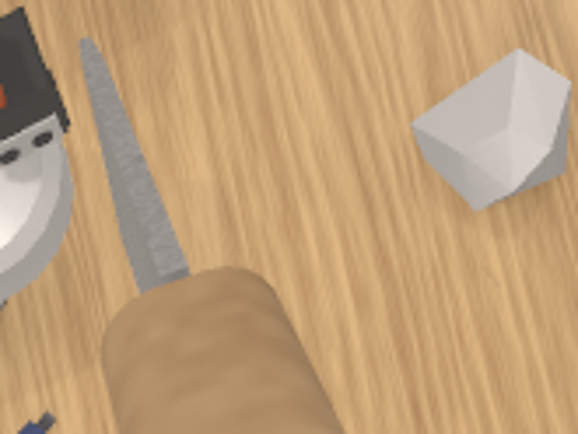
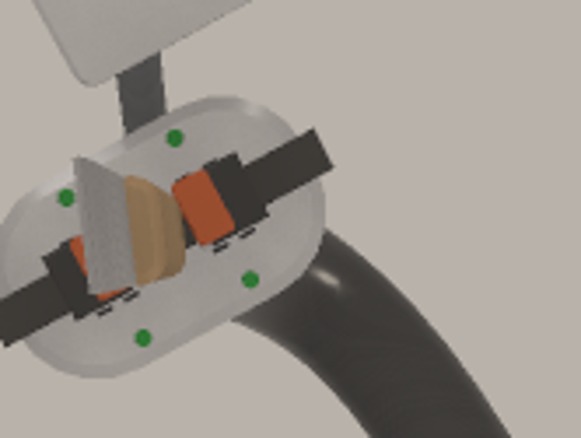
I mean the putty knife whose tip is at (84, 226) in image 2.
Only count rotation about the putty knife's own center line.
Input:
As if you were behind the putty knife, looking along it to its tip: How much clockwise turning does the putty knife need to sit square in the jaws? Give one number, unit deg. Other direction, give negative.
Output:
22
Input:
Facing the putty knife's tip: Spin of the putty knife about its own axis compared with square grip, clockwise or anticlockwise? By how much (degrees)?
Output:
Clockwise, 22°
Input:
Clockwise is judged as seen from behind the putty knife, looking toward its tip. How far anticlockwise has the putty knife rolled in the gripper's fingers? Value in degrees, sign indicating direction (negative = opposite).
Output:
22
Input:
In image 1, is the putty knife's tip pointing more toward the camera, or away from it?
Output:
Away
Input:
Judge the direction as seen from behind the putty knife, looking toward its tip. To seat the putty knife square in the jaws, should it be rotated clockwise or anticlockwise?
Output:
Clockwise
